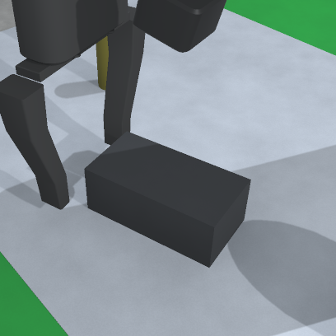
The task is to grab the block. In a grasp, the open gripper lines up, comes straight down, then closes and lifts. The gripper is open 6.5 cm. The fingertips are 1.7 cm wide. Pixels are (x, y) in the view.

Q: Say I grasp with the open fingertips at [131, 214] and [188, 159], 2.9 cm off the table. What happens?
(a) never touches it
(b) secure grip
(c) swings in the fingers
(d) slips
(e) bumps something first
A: b
